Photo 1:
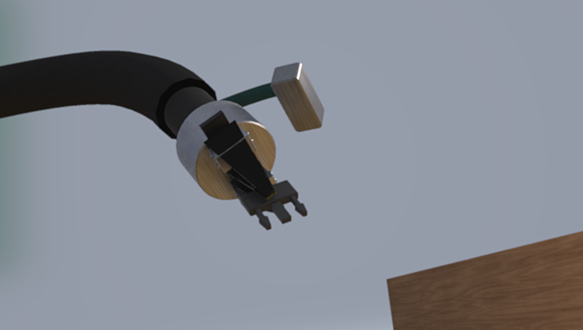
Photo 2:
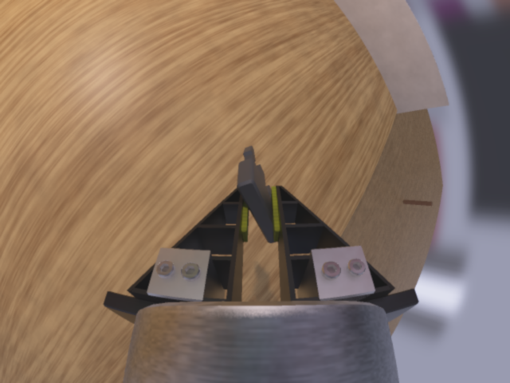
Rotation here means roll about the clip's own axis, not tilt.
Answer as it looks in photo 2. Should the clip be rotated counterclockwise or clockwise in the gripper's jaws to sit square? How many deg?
20 degrees clockwise
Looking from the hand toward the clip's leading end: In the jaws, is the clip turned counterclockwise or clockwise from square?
Counterclockwise
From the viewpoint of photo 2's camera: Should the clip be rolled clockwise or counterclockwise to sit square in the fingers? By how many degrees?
20 degrees clockwise
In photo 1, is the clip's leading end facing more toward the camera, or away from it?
Toward
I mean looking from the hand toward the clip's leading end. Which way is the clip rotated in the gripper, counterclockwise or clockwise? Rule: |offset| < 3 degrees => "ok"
Counterclockwise
